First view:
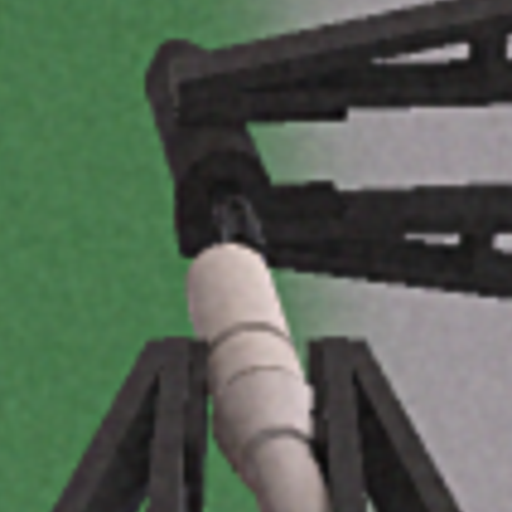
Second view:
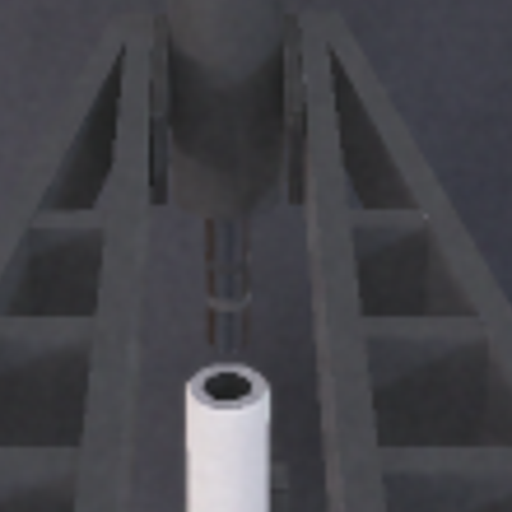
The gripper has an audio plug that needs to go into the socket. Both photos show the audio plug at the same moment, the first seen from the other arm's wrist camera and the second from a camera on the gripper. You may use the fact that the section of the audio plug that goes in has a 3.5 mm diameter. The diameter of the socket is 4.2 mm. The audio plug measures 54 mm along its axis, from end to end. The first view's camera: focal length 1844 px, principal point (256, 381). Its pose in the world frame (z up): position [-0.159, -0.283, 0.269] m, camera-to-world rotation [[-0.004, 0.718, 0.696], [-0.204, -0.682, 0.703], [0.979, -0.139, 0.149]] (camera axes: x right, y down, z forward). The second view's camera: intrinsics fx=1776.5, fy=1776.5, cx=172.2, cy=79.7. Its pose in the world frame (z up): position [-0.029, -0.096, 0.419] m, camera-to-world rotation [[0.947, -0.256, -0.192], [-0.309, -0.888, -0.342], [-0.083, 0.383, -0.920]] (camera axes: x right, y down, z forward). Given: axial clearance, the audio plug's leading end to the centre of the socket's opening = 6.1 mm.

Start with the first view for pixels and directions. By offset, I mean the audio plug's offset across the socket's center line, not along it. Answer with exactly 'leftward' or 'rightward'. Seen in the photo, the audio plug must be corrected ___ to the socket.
leftward
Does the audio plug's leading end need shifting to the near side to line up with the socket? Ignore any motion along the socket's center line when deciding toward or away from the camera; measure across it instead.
Yes
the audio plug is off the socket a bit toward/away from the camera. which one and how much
away, 0.8 mm
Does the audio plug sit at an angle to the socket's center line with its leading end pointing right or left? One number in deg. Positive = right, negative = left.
1
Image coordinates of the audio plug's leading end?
(247, 253)
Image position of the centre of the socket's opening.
(227, 282)
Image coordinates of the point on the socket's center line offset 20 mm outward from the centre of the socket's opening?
(201, 194)
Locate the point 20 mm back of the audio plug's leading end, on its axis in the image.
(217, 171)
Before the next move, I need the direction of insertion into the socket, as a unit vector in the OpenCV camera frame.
[0.13, 0.45, -0.89]
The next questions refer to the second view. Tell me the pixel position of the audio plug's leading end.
(228, 343)
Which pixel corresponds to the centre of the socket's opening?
(227, 387)
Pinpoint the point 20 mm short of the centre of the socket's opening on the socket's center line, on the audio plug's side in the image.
(225, 181)
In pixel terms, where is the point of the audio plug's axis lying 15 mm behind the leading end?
(227, 182)
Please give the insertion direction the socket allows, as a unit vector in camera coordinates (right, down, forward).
[0.02, 0.90, 0.45]
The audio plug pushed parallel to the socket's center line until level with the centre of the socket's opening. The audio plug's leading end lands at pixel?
(229, 404)
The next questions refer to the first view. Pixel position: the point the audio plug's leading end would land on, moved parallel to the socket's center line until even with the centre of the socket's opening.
(257, 282)
